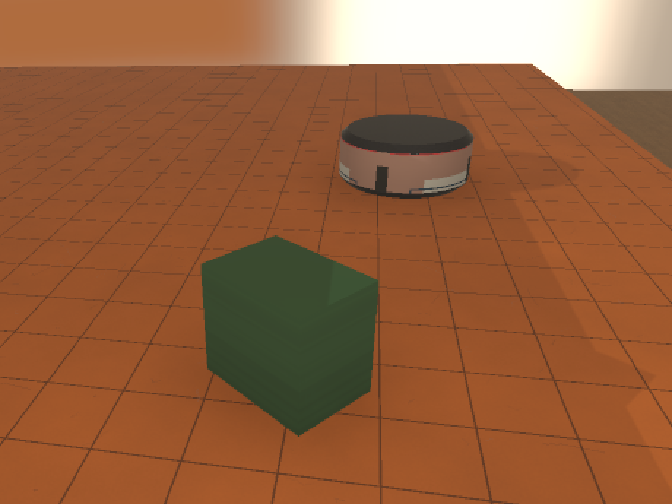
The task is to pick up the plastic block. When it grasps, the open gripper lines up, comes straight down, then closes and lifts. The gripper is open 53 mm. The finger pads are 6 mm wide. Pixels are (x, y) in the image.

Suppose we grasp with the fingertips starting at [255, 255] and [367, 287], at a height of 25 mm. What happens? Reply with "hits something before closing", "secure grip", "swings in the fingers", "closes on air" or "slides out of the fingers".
closes on air
